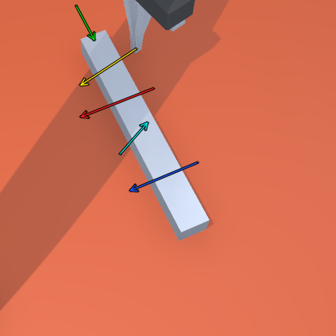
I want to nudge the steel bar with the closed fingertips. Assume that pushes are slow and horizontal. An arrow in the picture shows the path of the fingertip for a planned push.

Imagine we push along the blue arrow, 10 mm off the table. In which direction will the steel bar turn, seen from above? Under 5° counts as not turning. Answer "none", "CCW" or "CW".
CW
